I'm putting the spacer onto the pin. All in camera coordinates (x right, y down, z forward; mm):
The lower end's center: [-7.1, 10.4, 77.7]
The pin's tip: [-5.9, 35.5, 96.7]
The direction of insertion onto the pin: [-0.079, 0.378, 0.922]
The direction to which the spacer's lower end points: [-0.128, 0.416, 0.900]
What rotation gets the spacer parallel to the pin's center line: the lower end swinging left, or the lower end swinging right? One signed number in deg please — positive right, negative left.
3
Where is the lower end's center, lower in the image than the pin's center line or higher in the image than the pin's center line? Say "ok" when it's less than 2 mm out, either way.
higher
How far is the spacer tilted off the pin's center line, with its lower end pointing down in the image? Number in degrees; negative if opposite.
3
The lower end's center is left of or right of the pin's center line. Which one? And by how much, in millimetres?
3.3 mm left
